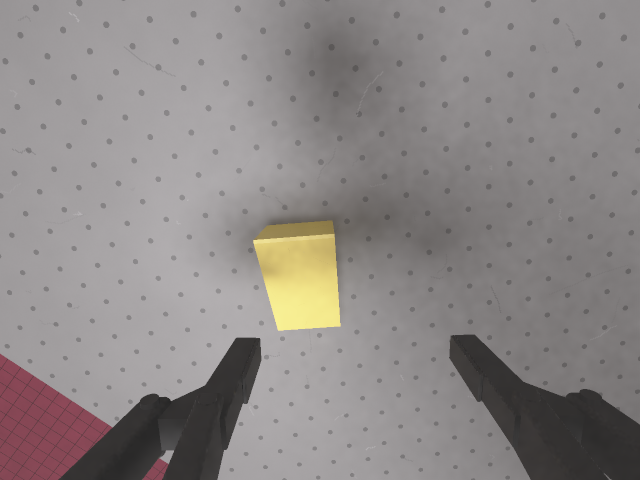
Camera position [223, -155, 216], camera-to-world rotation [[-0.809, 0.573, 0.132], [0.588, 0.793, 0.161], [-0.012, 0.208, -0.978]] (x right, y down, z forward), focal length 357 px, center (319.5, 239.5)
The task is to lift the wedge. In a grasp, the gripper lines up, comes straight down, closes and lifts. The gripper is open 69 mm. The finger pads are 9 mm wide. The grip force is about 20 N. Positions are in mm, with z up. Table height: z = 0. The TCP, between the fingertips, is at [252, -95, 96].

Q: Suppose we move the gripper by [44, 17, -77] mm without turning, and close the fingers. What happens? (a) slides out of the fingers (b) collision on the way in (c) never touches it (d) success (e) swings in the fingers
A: c

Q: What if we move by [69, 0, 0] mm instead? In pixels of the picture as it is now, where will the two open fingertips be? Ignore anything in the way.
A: [123, 441] and [299, 440]

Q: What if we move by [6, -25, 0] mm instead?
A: [205, 305] and [398, 303]

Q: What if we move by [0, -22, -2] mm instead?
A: [224, 301] and [415, 298]

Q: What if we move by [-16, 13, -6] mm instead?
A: [318, 343] and [499, 340]

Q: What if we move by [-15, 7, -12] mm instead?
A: [307, 326] and [480, 324]

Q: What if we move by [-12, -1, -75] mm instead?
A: [299, 269] and [421, 267]

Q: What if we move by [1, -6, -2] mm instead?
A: [248, 336] and [435, 333]

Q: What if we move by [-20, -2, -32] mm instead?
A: [307, 285] and [462, 283]
